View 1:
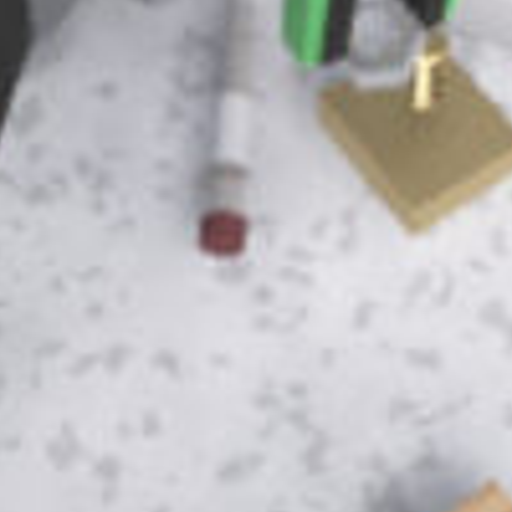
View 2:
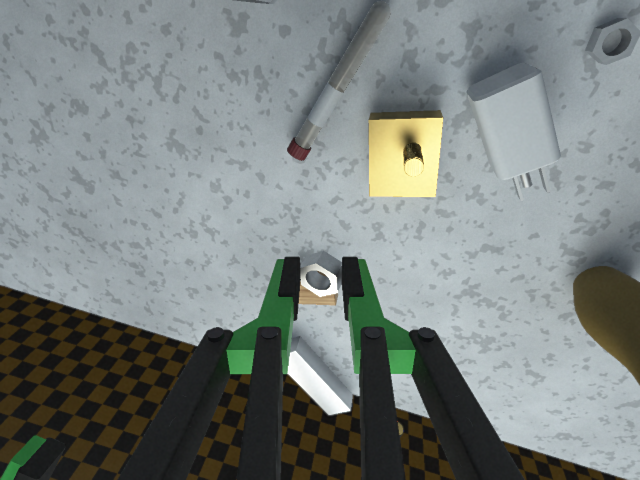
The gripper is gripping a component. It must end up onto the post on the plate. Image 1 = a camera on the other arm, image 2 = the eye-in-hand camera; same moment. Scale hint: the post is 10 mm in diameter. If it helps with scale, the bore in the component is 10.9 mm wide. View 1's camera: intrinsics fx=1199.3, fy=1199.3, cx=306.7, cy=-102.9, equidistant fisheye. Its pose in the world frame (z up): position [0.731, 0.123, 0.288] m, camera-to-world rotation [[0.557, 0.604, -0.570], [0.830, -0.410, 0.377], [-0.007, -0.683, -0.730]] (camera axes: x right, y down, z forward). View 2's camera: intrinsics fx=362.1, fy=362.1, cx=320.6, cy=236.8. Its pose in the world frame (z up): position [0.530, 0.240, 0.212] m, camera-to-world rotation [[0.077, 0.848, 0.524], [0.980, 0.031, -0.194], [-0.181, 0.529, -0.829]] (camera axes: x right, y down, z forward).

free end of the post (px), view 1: [431, 42]
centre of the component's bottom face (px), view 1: [378, 51]
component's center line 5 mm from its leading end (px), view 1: [377, 40]
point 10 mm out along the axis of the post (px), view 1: [434, 18]
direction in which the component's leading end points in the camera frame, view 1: [0.12, 0.54, 0.84]
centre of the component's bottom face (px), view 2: [325, 267]
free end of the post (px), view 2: [413, 167]
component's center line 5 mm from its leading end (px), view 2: [321, 274]
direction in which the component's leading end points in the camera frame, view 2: [0.36, -0.59, 0.73]
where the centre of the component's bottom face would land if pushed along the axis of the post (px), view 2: [341, 209]
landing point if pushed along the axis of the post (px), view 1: [369, 178]
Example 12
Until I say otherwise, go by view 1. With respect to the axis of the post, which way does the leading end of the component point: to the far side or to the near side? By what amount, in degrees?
far side, 11°
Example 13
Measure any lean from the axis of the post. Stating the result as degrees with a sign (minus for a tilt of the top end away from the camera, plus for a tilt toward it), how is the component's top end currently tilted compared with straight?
+11°
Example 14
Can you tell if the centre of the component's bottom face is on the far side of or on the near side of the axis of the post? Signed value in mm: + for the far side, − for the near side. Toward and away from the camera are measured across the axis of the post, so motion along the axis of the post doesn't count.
-41.9
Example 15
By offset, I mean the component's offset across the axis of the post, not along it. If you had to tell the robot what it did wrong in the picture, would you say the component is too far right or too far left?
I'd say it's too far left.
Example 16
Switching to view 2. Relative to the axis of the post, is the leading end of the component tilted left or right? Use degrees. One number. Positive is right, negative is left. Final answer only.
+10
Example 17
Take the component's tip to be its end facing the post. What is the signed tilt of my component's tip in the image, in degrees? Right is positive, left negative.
10°
